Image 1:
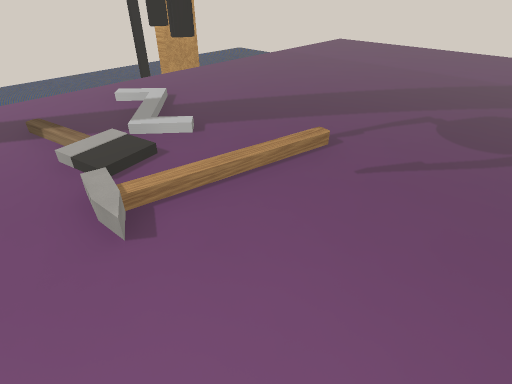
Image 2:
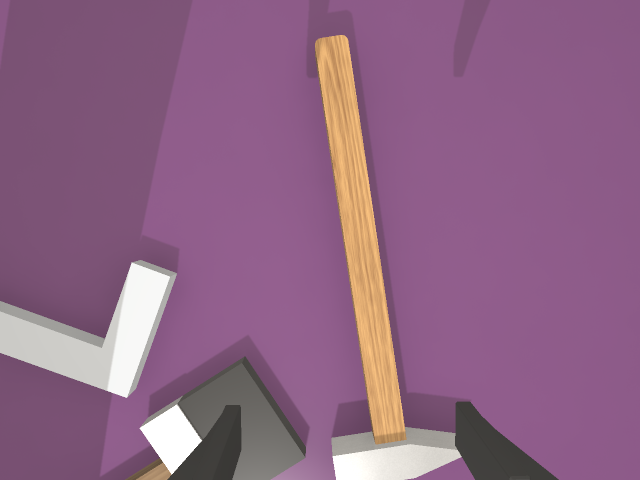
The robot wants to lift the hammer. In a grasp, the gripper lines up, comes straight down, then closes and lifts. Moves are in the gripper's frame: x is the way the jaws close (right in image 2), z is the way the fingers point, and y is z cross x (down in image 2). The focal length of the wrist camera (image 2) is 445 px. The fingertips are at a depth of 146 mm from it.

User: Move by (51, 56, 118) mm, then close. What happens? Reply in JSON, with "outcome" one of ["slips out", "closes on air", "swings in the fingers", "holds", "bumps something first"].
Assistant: {"outcome": "holds"}

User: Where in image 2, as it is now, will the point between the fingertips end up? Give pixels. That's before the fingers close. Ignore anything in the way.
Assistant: (419, 418)
